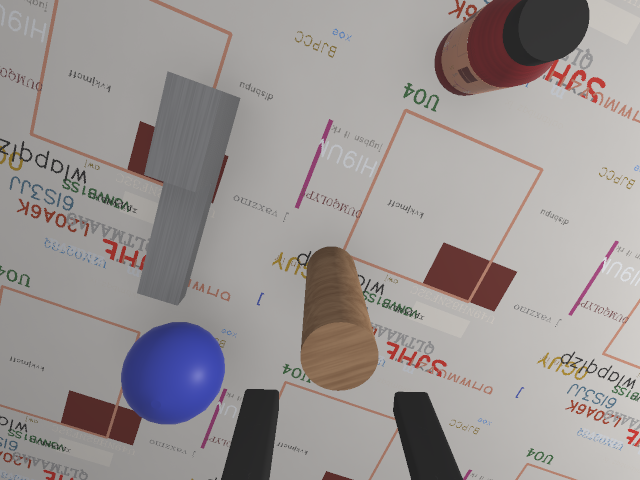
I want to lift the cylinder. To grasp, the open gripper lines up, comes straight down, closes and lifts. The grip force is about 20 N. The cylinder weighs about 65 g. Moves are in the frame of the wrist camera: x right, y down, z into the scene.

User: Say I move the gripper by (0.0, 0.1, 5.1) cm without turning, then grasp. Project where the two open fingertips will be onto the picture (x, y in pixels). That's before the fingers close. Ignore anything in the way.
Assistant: (289, 362) and (375, 364)

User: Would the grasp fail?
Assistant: Yes

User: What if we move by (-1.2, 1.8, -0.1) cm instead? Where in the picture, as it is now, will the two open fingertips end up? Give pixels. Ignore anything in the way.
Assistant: (247, 448) and (363, 450)

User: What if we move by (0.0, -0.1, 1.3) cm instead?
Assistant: (282, 384) and (387, 386)

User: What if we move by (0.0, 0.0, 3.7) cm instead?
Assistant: (287, 369) and (379, 370)
